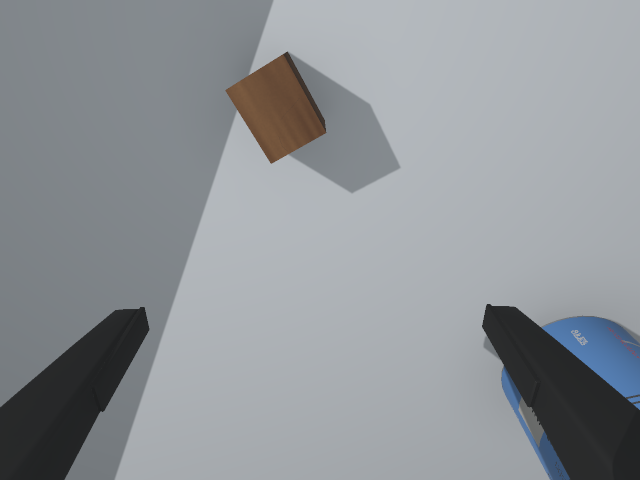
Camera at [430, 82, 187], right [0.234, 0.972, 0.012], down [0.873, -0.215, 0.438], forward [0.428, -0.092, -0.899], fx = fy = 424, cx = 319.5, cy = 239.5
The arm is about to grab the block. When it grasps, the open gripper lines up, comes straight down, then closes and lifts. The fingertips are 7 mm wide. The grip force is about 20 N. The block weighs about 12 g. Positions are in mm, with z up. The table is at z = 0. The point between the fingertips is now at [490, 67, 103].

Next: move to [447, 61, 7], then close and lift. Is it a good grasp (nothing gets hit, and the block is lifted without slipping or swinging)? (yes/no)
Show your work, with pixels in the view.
Open fingertips: [174, 93] and [376, 93]
Their height above the table: 7 mm
Way in: clear.
The fingers overlap it by 19 mm from their tips.
Width at the pads: 30 mm
Once gripped, the pads press on it about 15° from head-on.
Weight: about 12 g
Center of mass: [279, 106], 5 mm horizontally from the middle of where it's gripped
The pads can hold that.
Answer: yes

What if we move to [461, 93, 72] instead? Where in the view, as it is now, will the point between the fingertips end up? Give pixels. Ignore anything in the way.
[382, 146]

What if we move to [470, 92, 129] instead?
[432, 285]
